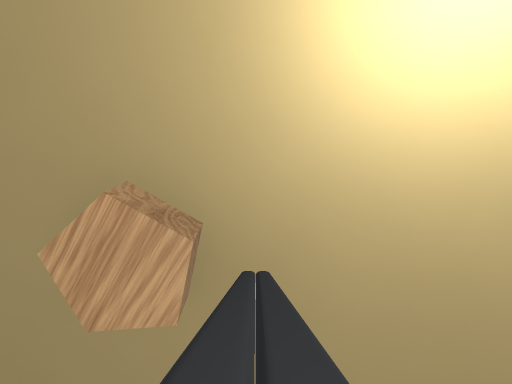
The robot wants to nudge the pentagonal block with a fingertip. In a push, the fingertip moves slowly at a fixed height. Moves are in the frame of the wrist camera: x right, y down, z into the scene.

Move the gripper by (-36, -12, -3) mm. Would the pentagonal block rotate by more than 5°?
Yes.
